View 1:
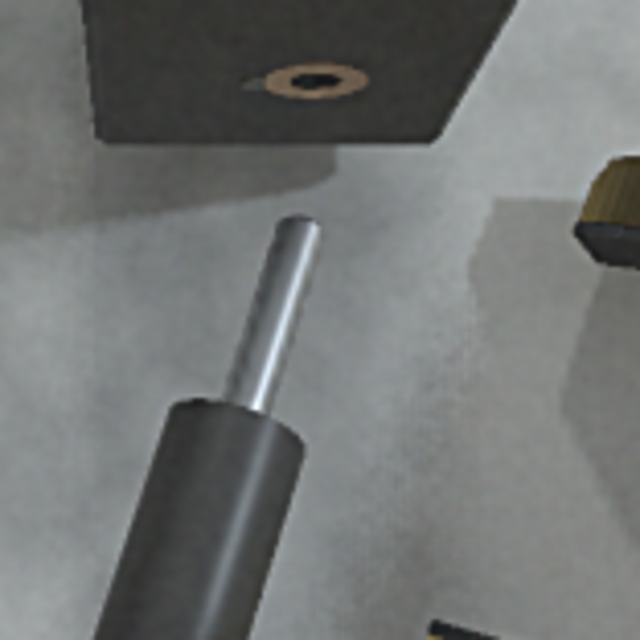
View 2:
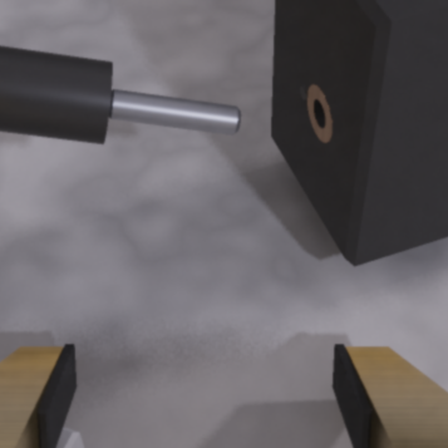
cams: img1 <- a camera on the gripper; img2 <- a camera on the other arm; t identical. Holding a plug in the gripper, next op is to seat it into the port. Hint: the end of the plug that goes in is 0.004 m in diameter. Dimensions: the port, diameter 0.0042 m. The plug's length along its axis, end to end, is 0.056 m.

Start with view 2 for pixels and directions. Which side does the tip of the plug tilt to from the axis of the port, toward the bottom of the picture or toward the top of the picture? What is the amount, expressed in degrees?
22.4° down
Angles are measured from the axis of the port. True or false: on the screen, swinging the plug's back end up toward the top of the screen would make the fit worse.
True
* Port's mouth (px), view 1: (315, 81)
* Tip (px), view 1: (303, 225)
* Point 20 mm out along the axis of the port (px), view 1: (315, 335)
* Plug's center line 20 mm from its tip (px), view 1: (229, 456)
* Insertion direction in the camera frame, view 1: [0.00, -1.00, 0.00]
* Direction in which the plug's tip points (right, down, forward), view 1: [0.30, -0.92, 0.24]
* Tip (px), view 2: (238, 121)
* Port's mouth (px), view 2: (319, 113)
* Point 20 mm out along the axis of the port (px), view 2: (185, 152)
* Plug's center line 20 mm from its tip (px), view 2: (92, 101)
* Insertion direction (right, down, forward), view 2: [0.94, -0.30, 0.17]
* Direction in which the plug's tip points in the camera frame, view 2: [0.98, 0.09, 0.19]
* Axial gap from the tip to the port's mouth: 11.7 mm
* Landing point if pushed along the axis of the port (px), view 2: (317, 99)
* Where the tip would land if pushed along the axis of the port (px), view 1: (303, 73)
